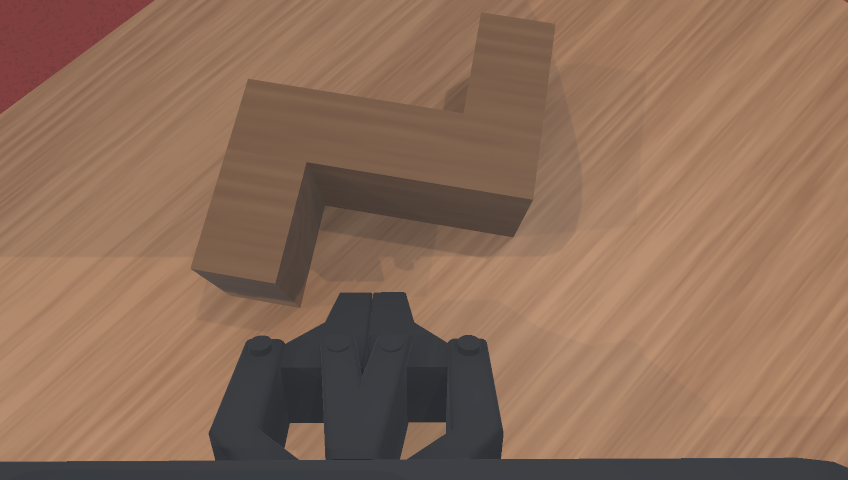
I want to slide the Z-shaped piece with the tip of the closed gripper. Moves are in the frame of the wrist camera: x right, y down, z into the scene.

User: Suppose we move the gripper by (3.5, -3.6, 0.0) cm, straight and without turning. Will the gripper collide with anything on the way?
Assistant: Yes.

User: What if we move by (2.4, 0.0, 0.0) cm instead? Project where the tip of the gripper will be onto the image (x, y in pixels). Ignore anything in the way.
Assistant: (474, 318)

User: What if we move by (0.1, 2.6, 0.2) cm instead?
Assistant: (377, 429)

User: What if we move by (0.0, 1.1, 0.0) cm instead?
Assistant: (374, 364)
